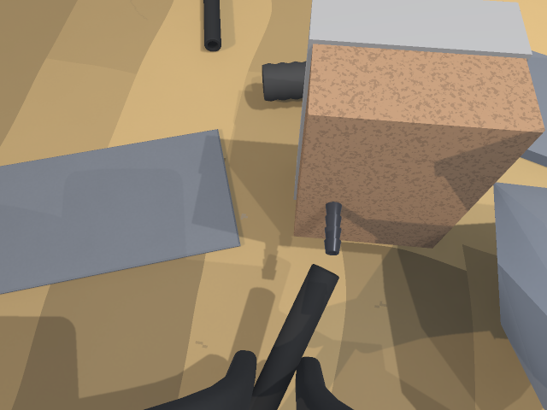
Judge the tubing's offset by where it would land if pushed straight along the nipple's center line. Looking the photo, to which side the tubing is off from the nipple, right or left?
Left

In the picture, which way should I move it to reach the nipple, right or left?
right

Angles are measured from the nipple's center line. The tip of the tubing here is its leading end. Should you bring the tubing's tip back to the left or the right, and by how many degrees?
The left, 23.1°

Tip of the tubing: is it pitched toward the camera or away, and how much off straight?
Toward, 22.5°

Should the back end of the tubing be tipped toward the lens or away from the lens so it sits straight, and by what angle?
Toward the lens, 22.5°

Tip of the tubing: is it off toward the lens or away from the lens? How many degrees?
Toward the lens, 22.5°
